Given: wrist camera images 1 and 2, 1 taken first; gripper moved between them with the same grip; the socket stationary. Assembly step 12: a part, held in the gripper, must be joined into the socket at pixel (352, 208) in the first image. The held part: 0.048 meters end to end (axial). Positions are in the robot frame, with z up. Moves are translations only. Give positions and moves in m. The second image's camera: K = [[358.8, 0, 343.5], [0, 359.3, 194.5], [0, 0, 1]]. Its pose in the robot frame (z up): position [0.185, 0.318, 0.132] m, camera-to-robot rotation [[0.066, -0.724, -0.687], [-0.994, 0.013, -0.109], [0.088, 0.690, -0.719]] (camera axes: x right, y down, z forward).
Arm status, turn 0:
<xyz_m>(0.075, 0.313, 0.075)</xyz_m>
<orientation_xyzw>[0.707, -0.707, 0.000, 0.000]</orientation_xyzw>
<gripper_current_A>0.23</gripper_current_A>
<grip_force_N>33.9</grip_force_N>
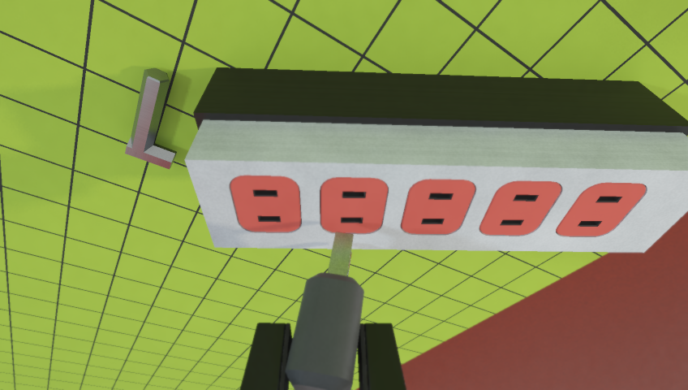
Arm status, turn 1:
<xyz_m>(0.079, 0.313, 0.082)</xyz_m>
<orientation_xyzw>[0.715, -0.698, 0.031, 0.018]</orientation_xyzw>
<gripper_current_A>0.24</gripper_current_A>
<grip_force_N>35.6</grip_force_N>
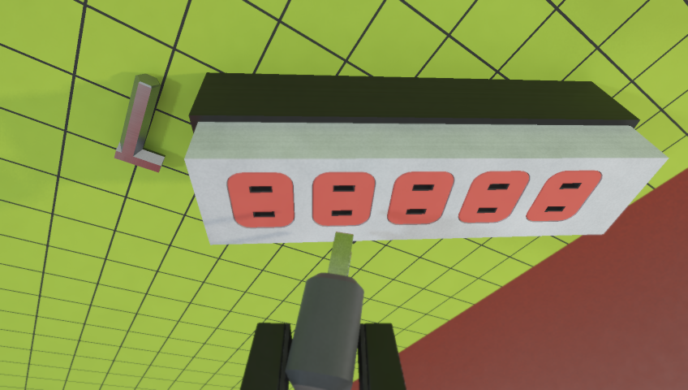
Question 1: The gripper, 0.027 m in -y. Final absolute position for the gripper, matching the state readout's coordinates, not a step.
(0.079, 0.286, 0.082)
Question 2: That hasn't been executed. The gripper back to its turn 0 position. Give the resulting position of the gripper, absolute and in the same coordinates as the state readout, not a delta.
(0.075, 0.313, 0.075)
